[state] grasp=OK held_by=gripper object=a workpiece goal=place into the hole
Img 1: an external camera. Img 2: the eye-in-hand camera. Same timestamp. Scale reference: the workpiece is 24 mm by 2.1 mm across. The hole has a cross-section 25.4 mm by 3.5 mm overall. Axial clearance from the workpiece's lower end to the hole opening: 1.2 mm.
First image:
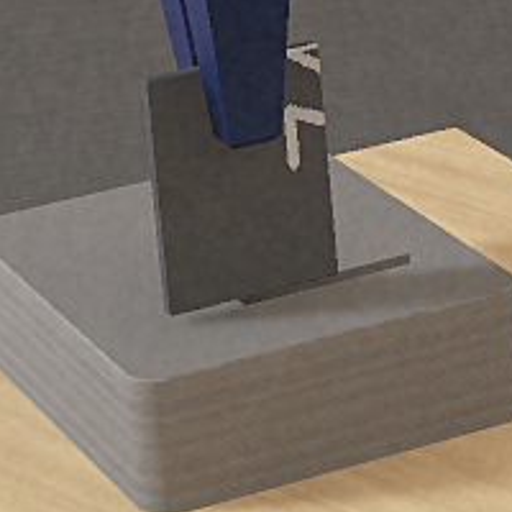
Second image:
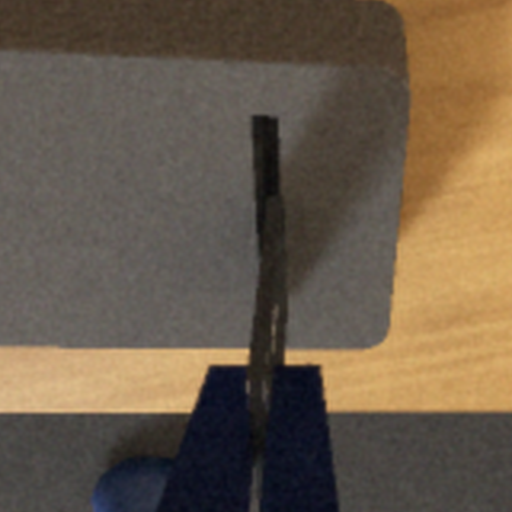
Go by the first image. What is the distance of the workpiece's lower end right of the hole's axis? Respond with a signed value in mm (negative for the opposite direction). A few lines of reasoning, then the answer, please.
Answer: Leading end at (252, 293), hole at (328, 279)
Gap along the axis ≈ 1.2 mm
Pushed straight in, it lands at (253, 302)
Its miss has a component of 77.0 px left
Scale that way ≈ 7.58 px/mm
Offset = 77.0 / 7.58 = 10.2 mm
Final answer: -10.2
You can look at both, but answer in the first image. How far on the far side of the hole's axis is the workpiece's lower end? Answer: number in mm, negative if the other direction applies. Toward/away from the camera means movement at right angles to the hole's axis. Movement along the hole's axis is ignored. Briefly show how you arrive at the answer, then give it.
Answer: The first image: leading end at (252, 293), hole at (328, 279)
The second image: leading end at (278, 256), hole at (267, 191)
Let g be the gap along the axis, d the offset away from the first image's camera, and s the offset to the right in the first image
s ≈ -10.2 mm
In the first image it looks -0.8 mm out along the axis: 0.94 g + 0.35 d = -0.8
In the second image it looks 2.7 mm across the axis (right is positive): -0.97 d + 0.24 s = 2.7
Solving: g = 1.1 mm, d = -5.3 mm
Final answer: -5.3
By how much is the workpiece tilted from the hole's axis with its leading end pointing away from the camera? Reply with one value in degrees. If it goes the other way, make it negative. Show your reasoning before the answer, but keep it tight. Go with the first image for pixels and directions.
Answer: If it were straight, the workpiece would be seen about 69° from end-on
It's seen about 69° from end-on
Its rear end leans 69 - 69 = 0°
Final answer: 0
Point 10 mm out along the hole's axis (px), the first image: (321, 208)
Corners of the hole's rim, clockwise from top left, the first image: (235, 297), (409, 253), (420, 261), (245, 305)
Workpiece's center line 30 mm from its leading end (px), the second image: (261, 430)
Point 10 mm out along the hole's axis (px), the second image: (261, 240)
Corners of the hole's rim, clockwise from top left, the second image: (250, 115), (278, 116), (282, 257), (257, 257)
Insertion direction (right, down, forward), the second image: [-0.07, -0.65, 0.76]
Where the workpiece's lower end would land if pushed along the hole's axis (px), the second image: (279, 251)
